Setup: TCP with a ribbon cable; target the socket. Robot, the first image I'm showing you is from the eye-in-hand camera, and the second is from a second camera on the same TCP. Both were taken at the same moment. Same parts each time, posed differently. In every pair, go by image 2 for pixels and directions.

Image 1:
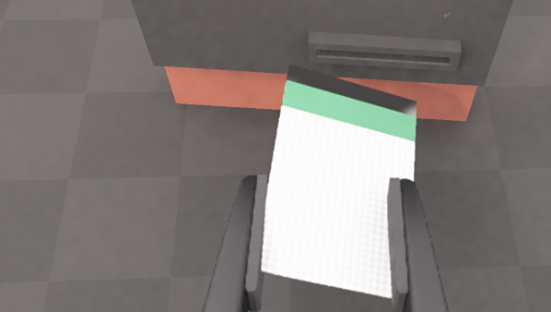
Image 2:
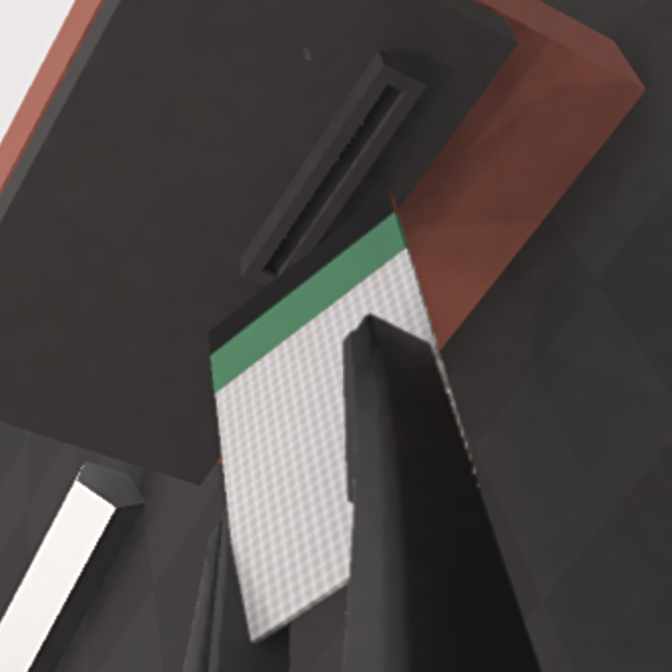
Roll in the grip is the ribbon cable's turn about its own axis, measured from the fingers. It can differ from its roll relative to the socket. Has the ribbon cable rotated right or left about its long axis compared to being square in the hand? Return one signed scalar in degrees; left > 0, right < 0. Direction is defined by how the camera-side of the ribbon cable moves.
-16.9

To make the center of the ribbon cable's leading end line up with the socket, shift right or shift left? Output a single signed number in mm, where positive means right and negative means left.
+5.7

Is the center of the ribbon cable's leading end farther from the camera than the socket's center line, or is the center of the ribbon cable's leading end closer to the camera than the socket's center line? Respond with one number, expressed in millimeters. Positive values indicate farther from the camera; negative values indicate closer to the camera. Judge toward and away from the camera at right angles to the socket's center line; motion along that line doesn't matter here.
+2.8

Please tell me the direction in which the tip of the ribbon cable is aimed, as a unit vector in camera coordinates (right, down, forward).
[-0.13, -0.63, 0.76]

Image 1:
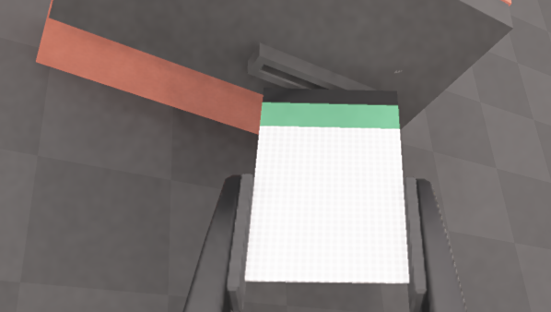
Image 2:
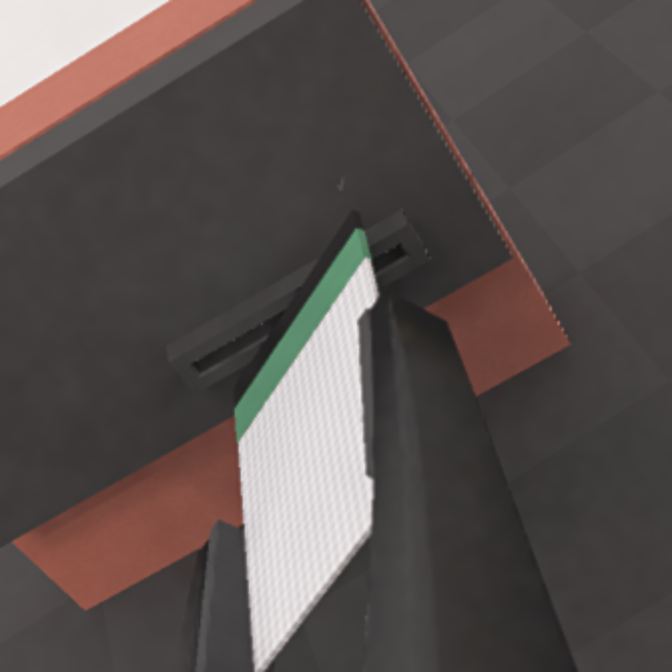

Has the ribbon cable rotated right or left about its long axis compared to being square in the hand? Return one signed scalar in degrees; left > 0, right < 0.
0.0

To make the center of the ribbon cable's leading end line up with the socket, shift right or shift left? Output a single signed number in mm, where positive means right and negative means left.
+0.3

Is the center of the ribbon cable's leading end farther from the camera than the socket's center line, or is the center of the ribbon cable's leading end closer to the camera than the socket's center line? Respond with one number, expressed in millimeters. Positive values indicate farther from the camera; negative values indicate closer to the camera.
-1.9

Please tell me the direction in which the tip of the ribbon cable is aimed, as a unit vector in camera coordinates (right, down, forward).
[-0.09, -0.54, 0.84]

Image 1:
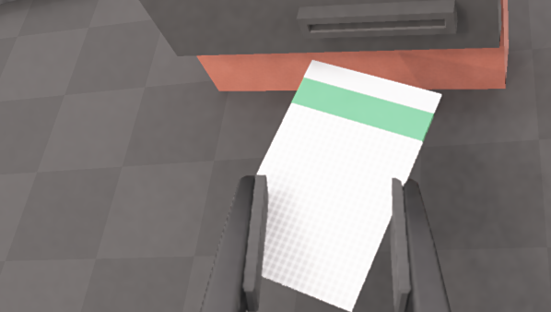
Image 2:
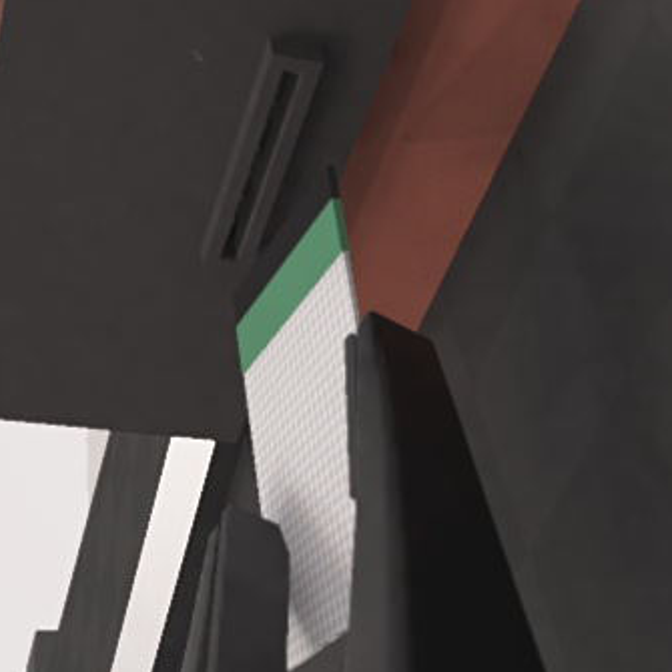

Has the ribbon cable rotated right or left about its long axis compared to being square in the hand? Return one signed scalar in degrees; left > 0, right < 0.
+14.4

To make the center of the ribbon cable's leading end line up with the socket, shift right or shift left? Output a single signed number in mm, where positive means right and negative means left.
-1.3

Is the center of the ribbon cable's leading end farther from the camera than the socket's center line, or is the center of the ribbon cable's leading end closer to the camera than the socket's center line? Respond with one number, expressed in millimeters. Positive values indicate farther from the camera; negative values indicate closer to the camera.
-1.5

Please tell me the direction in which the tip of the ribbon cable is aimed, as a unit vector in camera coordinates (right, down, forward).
[-0.14, -0.87, 0.47]

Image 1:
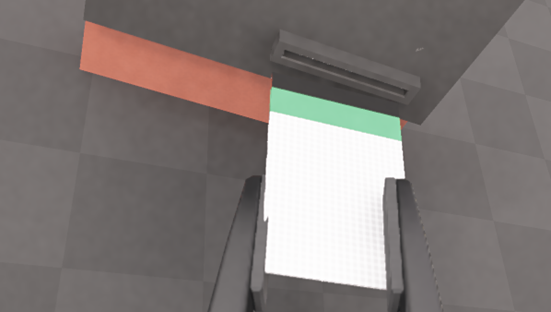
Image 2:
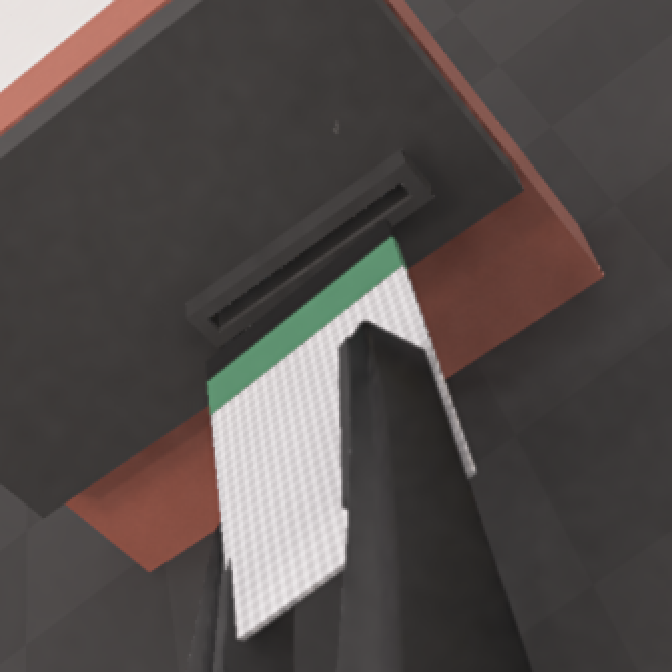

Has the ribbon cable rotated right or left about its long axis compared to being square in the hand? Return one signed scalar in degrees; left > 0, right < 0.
-19.1

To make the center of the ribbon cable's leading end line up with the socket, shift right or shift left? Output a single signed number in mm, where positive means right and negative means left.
+2.0

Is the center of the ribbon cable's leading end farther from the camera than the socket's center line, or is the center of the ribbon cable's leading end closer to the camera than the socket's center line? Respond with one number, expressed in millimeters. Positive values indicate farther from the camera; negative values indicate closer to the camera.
+1.2

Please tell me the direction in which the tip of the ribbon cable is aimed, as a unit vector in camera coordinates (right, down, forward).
[-0.12, -0.53, 0.84]

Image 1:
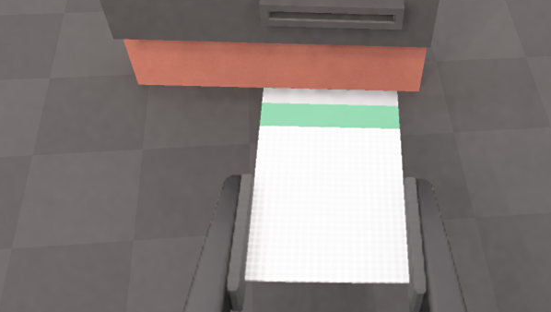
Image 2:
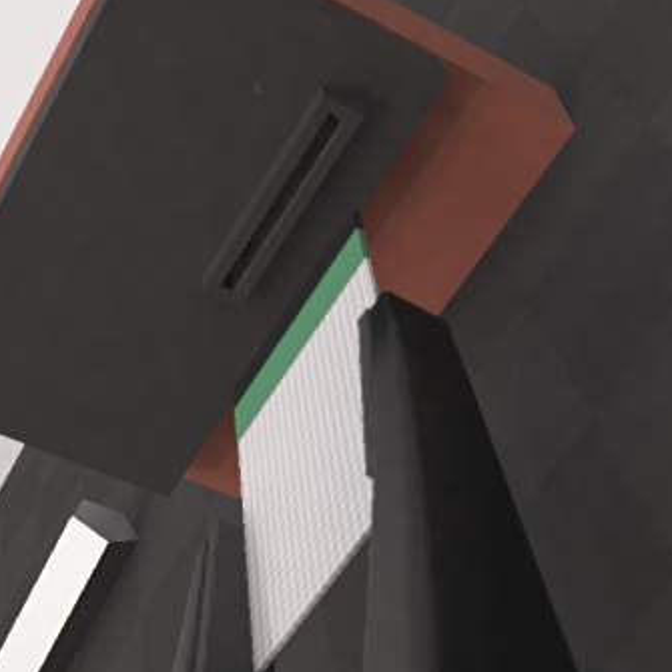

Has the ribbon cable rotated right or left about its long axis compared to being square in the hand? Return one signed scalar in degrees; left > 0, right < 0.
0.0

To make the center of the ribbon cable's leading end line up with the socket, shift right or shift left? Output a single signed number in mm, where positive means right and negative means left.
0.0

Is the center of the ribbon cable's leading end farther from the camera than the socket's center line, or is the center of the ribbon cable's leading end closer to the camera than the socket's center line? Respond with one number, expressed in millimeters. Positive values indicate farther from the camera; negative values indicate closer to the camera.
0.0

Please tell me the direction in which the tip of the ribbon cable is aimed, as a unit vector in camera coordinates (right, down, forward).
[-0.09, -0.54, 0.84]
